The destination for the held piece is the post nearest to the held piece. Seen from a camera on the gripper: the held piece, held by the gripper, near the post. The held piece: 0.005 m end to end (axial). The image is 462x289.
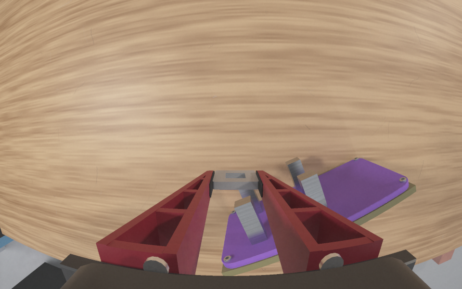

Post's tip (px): (242, 201)
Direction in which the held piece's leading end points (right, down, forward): [0.00, 0.99, 0.13]
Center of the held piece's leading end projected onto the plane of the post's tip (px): (243, 200)
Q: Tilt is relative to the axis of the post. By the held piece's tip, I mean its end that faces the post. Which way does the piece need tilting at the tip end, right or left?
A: Right
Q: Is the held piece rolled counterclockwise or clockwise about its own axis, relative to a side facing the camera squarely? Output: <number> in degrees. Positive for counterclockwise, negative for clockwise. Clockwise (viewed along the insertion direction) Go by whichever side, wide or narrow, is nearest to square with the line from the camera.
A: 1
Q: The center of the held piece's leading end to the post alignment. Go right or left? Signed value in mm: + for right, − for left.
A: -0.8
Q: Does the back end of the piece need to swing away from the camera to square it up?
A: Yes
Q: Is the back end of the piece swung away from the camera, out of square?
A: No
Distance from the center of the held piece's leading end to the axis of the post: 1.3 mm
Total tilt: 24 degrees
